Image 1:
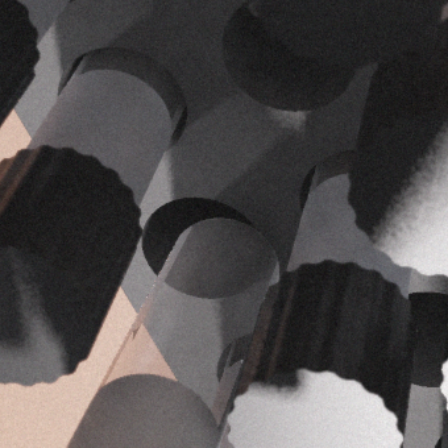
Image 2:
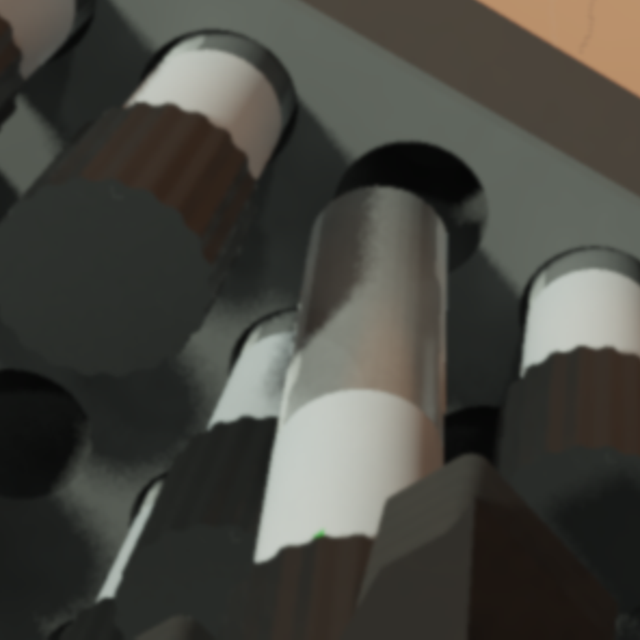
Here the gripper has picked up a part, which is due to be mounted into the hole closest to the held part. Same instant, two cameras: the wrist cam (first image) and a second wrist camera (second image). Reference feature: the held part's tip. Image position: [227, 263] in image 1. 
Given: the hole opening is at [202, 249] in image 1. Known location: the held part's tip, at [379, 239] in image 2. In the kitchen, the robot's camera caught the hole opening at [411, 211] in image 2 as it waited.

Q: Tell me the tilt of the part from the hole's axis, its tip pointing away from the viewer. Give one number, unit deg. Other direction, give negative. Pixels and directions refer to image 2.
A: -5
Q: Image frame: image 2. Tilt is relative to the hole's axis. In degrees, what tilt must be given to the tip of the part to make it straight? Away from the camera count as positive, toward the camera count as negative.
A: +5°
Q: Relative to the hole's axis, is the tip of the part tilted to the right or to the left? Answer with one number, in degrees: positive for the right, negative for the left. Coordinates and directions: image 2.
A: -7
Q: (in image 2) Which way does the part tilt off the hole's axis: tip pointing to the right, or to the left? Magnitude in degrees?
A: 7° left
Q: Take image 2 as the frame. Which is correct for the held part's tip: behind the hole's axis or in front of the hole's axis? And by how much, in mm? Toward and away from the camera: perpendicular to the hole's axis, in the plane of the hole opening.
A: 2.5 mm behind
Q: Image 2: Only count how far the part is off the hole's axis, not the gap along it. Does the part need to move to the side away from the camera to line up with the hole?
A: No
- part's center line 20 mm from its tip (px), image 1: [181, 365]
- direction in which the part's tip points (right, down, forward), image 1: [0.12, -0.35, 0.93]
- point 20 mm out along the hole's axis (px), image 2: [380, 315]
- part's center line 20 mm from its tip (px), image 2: [367, 372]
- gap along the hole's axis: 2.1 mm
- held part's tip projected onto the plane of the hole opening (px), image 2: [382, 230]
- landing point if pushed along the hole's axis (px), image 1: [231, 251]
